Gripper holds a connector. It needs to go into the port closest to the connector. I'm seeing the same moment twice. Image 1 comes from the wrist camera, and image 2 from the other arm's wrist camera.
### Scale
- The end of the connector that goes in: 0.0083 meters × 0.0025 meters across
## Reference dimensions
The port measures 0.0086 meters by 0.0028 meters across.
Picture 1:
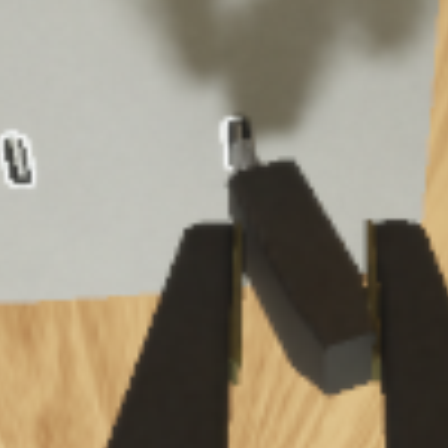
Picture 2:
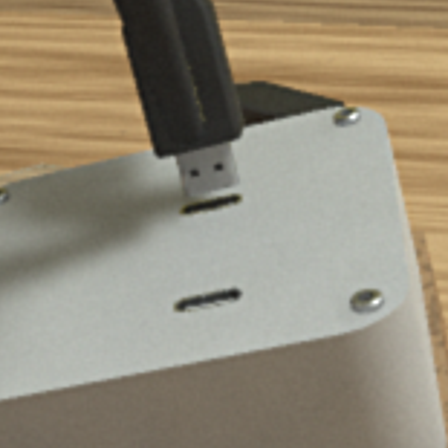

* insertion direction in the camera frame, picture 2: [0.32, 0.82, 0.47]
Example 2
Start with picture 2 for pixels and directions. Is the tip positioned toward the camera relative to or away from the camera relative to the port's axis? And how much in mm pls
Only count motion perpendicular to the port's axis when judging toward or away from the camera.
toward, 0.1 mm
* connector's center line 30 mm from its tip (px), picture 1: [342, 351]
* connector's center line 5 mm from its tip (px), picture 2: [204, 157]
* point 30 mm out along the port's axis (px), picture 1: [261, 346]
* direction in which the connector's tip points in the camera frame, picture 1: [-0.38, -0.54, 0.75]
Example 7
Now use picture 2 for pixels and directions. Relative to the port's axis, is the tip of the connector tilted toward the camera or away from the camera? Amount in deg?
toward, 16 deg
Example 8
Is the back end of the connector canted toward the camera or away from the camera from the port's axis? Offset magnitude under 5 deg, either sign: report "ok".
away
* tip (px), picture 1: [240, 163]
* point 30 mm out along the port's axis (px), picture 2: [157, 21]
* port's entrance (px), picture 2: [211, 204]
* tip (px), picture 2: [213, 189]
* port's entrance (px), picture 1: [238, 144]
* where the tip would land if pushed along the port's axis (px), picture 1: [239, 149]
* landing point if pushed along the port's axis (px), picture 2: [217, 203]
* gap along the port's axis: 2.4 mm
